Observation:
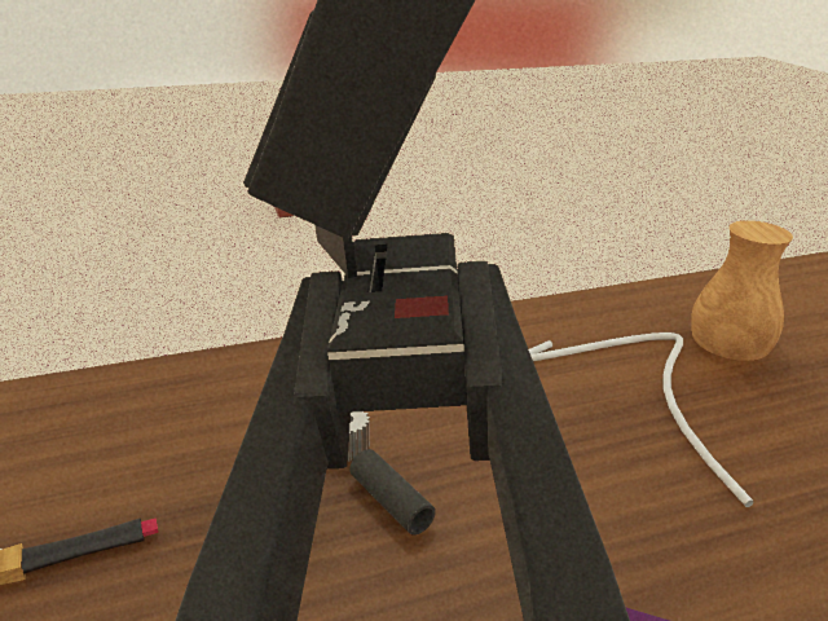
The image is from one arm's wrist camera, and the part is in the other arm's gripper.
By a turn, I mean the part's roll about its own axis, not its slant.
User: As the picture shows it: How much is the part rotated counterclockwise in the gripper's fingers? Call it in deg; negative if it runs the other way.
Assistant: +24

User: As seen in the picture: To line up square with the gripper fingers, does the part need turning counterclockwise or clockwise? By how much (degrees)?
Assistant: Clockwise, 24°

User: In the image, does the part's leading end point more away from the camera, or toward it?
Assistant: Away
